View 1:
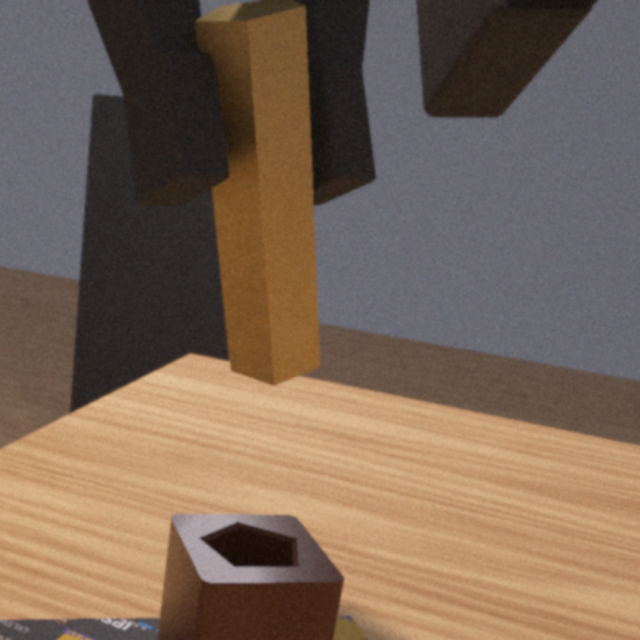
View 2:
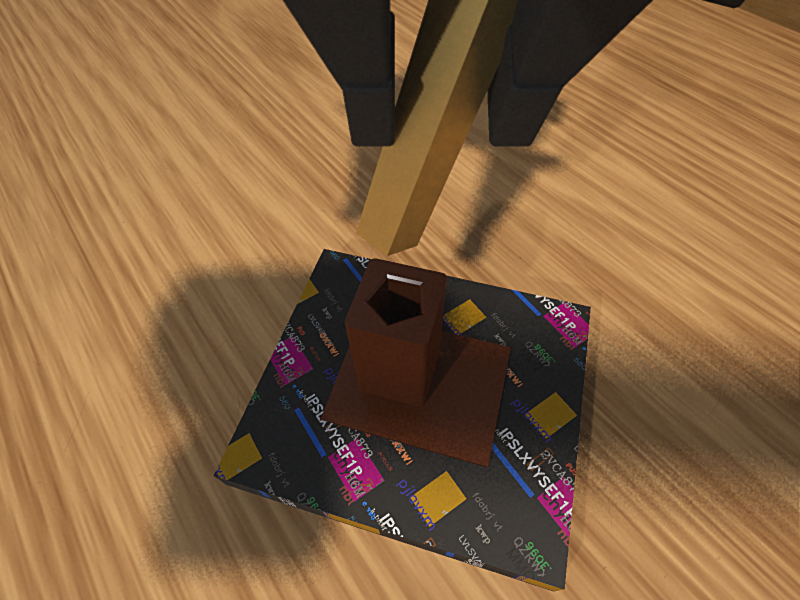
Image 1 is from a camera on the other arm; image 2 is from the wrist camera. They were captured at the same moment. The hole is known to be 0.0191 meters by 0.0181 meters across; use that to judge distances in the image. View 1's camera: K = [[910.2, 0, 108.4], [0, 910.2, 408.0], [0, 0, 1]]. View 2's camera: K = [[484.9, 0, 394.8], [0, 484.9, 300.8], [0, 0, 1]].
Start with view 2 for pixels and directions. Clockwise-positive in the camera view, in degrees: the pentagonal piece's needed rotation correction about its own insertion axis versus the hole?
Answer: 16.7°

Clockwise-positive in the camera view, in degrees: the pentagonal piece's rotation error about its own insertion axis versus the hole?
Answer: -16.7°

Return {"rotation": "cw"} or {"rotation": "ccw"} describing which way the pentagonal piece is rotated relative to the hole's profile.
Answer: {"rotation": "ccw"}

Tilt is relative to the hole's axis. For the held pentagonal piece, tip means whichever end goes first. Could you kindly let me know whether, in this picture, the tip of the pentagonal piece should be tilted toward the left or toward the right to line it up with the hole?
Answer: The tip should be tilted toward the right.

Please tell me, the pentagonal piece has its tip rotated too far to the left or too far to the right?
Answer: Too far to the left.

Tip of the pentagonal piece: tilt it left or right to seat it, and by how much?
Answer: Right by 18.5°

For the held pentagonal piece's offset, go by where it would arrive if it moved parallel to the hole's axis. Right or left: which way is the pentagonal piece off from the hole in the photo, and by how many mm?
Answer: Left, 2 mm

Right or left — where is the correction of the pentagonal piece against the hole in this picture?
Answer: Right

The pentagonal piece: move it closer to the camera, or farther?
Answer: Farther

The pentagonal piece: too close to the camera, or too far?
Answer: Too close

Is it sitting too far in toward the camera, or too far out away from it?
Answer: Too far in toward the camera

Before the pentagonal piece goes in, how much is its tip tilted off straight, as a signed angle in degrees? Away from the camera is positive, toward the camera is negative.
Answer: -5.7°

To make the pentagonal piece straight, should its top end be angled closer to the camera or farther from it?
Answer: It should be angled closer to the camera.

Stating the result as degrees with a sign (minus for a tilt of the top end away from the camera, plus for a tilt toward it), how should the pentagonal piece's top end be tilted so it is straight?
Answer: +5.7°
